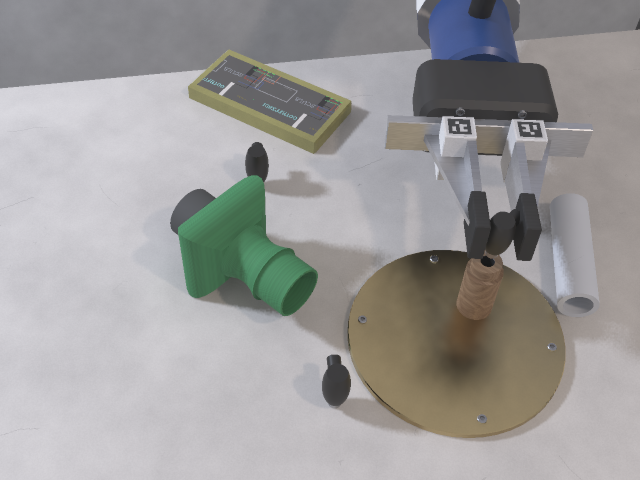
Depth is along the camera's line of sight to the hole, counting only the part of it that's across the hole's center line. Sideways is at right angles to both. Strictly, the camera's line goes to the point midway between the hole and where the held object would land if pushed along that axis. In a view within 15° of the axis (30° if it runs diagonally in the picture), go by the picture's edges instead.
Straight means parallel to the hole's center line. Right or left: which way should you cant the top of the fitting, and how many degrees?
Left, 2.3 degrees
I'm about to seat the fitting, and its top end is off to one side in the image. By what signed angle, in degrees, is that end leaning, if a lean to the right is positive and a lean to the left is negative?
2.3°
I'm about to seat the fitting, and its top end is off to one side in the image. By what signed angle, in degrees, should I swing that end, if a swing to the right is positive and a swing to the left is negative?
-2.3°
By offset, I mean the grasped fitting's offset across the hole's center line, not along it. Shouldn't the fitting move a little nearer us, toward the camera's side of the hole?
No
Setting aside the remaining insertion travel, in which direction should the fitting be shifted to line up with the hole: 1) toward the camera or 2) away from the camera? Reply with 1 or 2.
2
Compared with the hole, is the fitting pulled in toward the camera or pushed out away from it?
Pulled in
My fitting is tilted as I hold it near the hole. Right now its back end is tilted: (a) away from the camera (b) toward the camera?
b
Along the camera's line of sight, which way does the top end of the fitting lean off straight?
Toward the camera
